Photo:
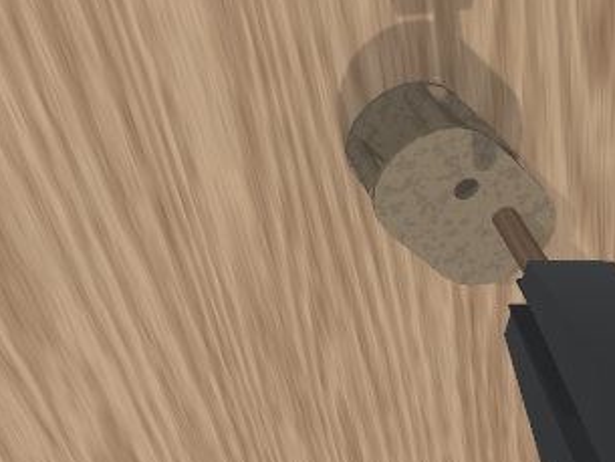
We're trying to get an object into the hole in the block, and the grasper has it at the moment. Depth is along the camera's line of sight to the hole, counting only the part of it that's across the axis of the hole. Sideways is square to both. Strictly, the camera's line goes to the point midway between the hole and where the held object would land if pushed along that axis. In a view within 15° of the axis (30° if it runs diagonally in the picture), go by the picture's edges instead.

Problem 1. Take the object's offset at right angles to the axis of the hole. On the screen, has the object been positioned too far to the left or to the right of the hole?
It has been positioned too far to the right.
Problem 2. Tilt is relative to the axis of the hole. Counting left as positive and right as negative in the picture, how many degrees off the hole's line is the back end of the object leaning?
3°
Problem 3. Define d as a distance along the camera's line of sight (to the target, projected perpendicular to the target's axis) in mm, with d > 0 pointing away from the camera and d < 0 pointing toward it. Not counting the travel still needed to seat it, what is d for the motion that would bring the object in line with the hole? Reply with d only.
-2.6
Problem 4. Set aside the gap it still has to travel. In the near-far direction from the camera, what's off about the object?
It's too far from the camera.
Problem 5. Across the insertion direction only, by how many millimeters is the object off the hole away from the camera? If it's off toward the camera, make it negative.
+2.6 mm
